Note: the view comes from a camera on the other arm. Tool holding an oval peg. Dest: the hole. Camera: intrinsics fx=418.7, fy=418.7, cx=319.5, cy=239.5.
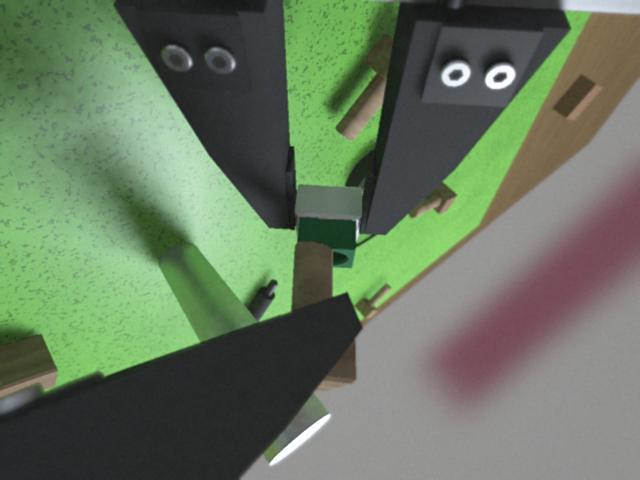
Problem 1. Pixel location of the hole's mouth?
[325, 258]
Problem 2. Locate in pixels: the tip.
[314, 247]
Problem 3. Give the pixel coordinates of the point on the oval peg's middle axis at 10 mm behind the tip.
[313, 276]
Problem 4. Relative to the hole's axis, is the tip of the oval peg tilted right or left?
Left
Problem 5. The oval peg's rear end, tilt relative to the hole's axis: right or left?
Right
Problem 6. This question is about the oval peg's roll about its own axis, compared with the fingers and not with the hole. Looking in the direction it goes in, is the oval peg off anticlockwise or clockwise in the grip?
anticlockwise
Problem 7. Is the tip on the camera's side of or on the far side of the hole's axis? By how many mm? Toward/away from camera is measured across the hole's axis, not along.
7.5 mm to the camera's side
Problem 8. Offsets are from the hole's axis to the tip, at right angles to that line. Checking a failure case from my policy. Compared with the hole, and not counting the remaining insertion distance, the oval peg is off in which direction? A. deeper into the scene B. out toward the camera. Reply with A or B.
B
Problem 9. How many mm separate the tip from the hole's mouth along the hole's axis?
0.4 mm
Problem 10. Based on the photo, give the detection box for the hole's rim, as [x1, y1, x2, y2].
[305, 251, 346, 264]
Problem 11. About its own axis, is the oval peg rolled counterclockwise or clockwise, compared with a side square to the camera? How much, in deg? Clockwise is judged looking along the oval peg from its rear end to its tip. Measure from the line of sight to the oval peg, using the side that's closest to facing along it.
26 degrees clockwise
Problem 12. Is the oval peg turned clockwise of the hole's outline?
Yes.
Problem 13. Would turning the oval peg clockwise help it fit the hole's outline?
No.
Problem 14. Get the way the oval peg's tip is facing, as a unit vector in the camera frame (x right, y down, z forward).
[0.02, -0.88, 0.48]
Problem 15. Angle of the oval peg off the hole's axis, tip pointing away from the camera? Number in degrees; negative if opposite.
0
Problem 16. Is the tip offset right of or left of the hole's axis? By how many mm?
4.0 mm left
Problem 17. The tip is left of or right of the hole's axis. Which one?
Left
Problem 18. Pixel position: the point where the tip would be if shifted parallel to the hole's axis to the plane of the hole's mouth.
[314, 246]
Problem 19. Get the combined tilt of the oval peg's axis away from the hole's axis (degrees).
2
